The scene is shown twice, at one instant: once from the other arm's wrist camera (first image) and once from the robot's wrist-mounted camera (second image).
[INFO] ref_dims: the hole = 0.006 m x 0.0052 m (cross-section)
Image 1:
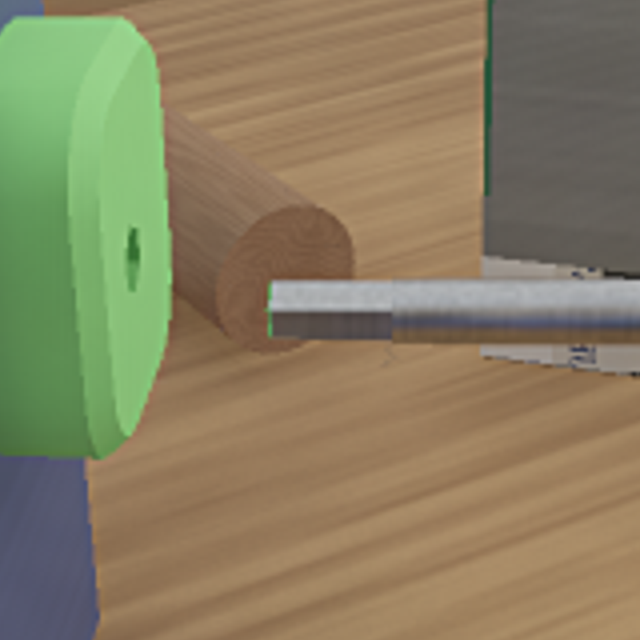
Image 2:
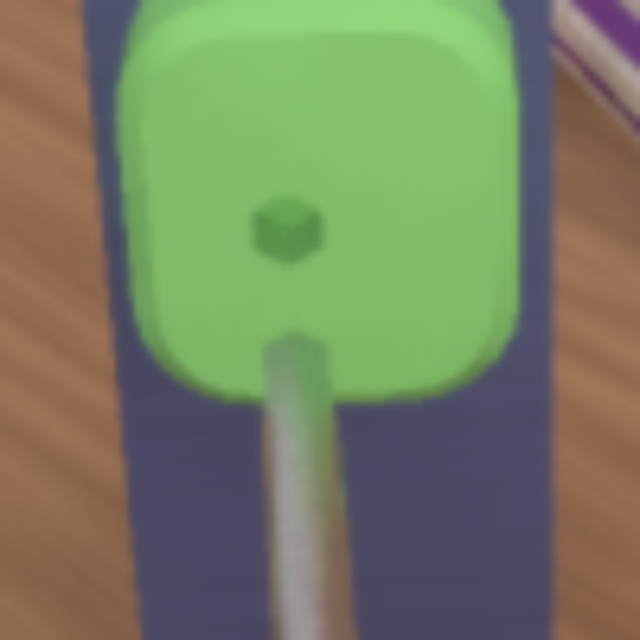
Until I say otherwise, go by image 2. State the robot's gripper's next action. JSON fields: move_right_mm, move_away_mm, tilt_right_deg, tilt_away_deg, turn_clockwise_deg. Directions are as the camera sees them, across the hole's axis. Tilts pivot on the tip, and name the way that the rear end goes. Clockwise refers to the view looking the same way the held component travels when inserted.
{"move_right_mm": -1.1, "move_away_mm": -4.7, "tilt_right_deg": -3, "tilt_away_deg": 0, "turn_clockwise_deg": -2}
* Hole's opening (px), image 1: [132, 259]
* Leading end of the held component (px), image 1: [269, 311]
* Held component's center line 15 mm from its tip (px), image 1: [454, 311]
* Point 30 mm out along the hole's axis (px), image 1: [506, 268]
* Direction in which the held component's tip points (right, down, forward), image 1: [-0.99, 0.00, 0.13]
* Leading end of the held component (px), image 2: [295, 359]
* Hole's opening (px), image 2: [286, 230]
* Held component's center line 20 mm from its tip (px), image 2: [305, 506]
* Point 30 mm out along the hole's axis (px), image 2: [274, 438]
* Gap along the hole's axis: 10.9 mm
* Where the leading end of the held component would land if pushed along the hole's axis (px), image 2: [299, 288]
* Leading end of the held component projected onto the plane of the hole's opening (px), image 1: [138, 307]

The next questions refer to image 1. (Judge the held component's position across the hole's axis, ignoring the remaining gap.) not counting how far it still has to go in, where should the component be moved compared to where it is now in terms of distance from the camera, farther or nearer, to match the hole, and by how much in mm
nearer, 2.8 mm
